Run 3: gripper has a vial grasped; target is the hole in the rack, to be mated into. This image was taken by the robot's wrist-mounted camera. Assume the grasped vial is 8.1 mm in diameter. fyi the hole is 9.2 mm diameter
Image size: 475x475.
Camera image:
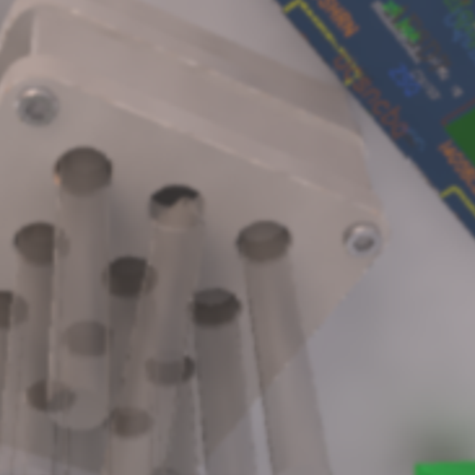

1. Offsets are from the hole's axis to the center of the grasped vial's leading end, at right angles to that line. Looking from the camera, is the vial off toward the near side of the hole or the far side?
Near side
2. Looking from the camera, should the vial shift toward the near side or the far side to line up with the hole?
Far side
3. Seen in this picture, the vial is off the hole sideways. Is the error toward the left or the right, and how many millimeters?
Toward the right, 1.8 mm
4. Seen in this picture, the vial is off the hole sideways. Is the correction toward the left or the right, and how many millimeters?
Toward the left, 1.8 mm
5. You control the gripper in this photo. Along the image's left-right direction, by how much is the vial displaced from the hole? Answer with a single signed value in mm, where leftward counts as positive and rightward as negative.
-1.8 mm
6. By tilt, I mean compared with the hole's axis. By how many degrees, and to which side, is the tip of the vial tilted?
10° to the right
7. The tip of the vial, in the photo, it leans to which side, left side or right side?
right
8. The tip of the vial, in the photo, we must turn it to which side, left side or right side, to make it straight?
left
